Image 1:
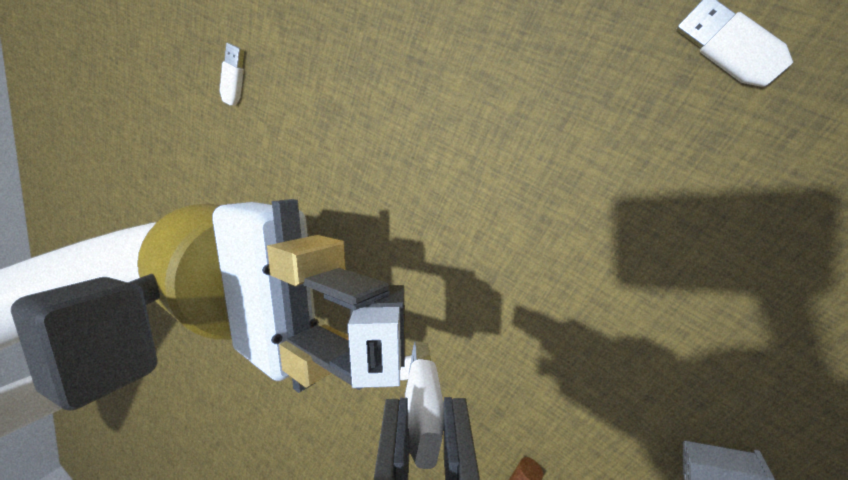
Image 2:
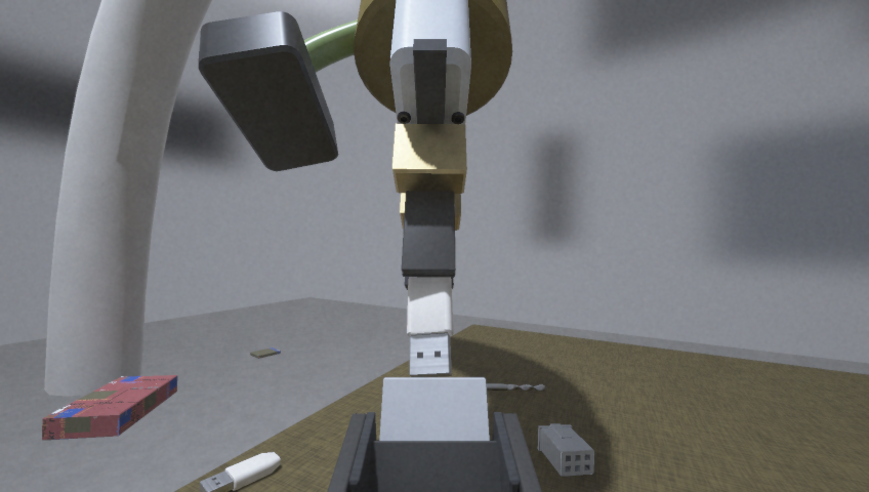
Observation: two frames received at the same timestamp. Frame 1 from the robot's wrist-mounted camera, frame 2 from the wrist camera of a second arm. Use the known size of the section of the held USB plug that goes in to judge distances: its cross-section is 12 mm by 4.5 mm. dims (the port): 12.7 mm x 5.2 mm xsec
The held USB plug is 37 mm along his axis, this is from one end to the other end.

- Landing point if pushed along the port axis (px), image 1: (417,352)
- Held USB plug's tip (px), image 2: (430,376)

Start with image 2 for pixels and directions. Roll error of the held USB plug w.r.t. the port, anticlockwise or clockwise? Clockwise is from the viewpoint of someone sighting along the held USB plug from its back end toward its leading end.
Clockwise
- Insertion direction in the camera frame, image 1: [-0.04, -0.24, 0.97]

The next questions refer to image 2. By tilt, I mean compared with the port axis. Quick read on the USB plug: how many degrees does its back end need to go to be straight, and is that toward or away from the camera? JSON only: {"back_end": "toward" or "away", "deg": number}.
{"back_end": "toward", "deg": 2}

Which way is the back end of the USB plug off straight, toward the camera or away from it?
Away from the camera, by 2°.
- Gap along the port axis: 3.3 mm

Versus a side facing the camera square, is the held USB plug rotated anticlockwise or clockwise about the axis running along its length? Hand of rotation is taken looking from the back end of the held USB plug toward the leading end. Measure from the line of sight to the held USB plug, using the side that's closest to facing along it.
Clockwise
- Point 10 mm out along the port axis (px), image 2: (434,342)
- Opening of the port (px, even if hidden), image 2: (434,381)
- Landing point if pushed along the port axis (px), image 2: (430,388)
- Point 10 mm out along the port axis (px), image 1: (371,375)
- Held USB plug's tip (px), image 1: (418,358)

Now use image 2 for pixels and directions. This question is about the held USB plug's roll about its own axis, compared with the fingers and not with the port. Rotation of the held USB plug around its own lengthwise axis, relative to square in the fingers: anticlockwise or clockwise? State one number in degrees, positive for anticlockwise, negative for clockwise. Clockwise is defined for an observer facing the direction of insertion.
-11

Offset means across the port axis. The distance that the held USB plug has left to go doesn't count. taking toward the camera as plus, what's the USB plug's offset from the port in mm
-14.5 mm

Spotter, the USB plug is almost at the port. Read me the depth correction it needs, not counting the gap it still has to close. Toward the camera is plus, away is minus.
+14.5 mm
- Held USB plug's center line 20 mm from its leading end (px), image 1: (422,399)

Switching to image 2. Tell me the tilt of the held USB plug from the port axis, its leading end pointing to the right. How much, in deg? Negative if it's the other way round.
+1
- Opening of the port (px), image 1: (374,356)
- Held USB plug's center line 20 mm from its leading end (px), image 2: (430,311)

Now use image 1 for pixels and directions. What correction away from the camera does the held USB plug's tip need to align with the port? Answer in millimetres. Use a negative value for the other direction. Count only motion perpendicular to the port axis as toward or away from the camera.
+2.5

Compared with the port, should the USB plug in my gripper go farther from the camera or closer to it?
It should go farther from the camera.
